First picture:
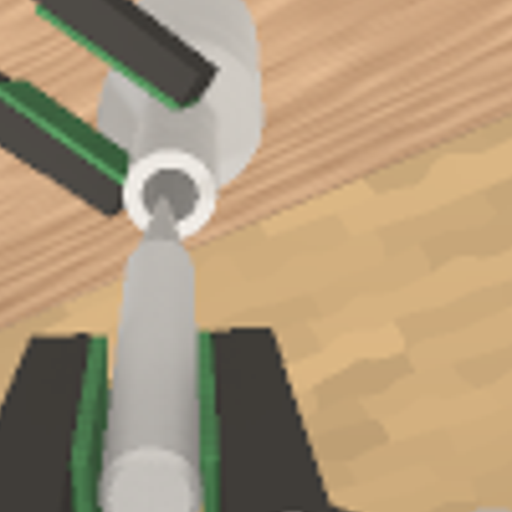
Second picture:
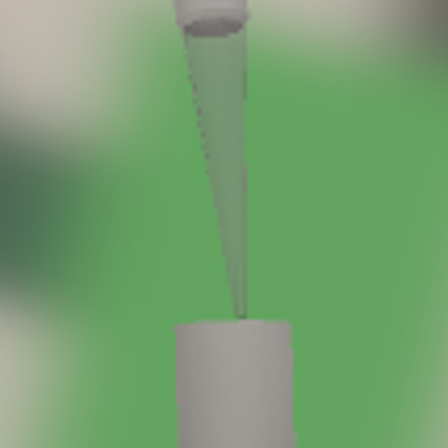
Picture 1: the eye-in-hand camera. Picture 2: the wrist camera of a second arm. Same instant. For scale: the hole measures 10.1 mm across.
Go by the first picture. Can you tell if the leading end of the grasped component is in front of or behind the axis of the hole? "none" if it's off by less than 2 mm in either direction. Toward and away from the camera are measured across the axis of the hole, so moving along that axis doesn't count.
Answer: none
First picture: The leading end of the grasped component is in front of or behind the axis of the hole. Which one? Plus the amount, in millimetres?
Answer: Behind, 1 mm
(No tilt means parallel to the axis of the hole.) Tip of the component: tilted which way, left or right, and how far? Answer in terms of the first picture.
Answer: 2° to the left
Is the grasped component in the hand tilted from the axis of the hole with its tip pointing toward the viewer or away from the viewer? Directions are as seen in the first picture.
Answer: Away
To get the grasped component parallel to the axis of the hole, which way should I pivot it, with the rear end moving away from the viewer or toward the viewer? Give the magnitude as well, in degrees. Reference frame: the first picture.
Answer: Away, 4°
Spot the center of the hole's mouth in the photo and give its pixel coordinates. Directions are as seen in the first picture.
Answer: (169, 195)
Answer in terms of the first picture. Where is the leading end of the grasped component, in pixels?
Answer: (162, 201)
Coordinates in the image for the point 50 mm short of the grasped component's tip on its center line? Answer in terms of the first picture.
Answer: (159, 291)
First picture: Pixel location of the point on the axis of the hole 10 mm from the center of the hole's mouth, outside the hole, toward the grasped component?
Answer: (167, 213)
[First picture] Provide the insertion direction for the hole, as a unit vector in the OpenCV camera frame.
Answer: [0.02, -0.38, 0.92]
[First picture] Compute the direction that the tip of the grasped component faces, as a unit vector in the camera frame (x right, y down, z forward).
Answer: [-0.02, -0.32, 0.95]
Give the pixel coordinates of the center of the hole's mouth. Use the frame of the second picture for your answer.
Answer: (233, 324)
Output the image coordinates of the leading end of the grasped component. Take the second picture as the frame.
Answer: (241, 316)
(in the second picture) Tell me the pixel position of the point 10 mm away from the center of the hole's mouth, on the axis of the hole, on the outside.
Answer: (231, 253)
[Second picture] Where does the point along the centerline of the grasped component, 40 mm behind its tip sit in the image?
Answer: (213, 28)
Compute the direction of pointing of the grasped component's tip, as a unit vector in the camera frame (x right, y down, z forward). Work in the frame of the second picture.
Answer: [0.10, 0.99, 0.04]
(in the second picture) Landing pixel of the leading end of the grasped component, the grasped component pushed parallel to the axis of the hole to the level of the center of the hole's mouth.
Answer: (241, 324)
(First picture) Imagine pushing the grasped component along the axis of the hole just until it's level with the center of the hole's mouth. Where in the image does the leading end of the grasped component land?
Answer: (163, 199)
